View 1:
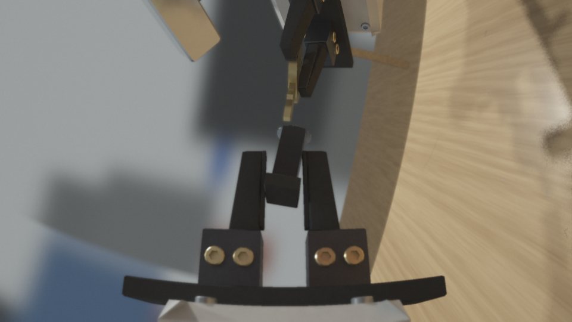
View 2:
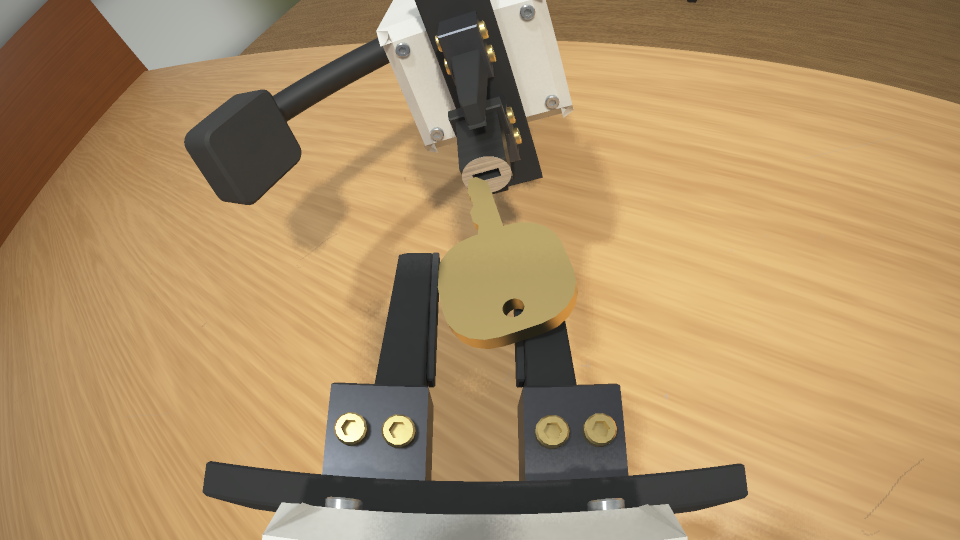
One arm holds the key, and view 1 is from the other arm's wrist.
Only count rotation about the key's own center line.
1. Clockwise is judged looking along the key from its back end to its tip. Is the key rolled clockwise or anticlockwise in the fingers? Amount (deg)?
Anticlockwise, 15 deg
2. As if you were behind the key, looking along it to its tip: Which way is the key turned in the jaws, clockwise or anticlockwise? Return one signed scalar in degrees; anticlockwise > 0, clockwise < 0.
15
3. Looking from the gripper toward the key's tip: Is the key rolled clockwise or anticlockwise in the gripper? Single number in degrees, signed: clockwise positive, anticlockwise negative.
-15
